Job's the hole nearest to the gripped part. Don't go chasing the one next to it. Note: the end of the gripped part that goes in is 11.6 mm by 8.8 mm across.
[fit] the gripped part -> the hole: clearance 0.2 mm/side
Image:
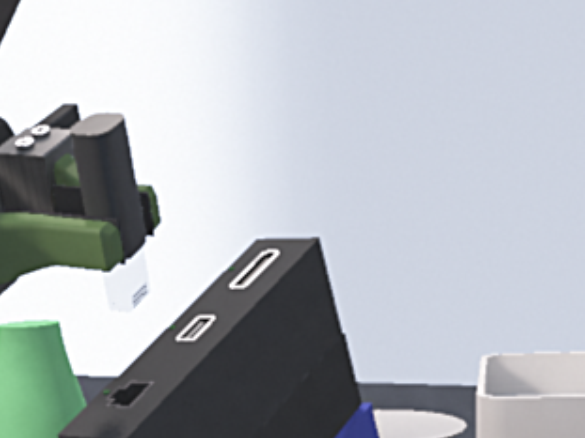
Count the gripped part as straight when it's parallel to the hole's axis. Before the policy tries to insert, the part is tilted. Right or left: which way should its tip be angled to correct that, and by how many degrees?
Right, 7 degrees

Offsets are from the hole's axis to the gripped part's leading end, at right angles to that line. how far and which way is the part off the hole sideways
8 mm right

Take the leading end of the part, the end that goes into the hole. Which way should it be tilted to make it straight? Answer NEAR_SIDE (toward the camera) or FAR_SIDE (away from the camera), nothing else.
NEAR_SIDE

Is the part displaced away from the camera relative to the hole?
No
